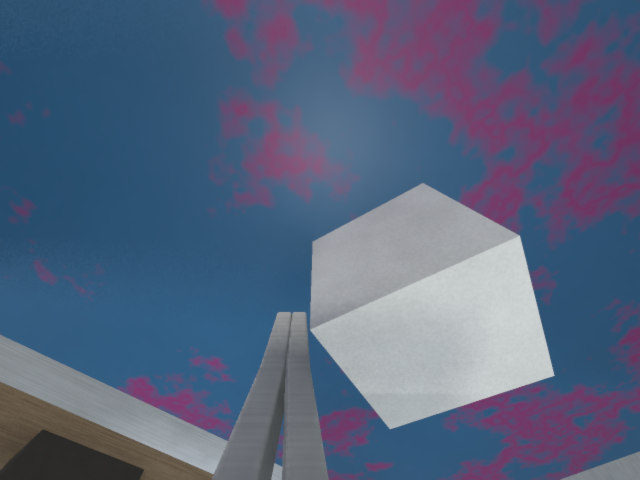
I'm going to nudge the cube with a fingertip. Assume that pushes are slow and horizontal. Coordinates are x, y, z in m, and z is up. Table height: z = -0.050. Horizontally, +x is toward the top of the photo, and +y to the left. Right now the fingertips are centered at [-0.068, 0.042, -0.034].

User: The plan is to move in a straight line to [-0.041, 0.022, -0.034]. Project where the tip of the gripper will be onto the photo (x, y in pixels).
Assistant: [341, 274]

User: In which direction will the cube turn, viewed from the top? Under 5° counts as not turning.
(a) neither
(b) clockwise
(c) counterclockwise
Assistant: b

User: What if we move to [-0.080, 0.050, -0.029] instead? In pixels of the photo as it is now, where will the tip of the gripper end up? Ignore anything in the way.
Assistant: [273, 360]

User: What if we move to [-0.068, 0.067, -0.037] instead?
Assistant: [234, 325]
